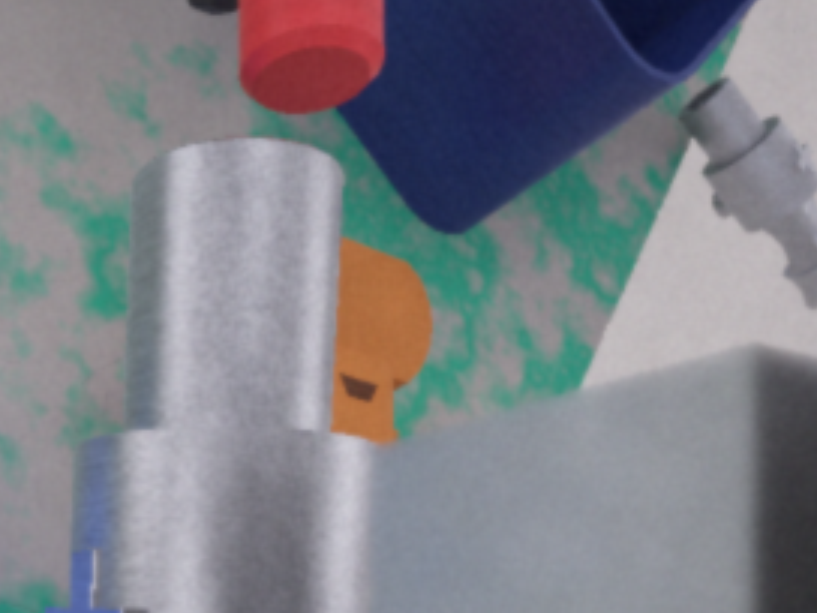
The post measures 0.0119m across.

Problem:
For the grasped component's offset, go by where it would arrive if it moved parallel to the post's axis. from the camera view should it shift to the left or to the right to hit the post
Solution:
to the right
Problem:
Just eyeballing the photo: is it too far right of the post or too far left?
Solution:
It's too far left.
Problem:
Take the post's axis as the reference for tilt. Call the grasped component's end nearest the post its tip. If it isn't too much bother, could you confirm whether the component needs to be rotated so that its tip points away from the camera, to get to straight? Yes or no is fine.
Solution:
Yes
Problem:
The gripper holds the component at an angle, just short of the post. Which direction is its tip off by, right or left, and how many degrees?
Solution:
Right, 3 degrees
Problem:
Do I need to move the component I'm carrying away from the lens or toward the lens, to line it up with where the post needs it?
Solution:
I need to move it toward the lens.
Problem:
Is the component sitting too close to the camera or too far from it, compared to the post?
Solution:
Too far
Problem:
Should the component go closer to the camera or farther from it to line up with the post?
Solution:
Closer
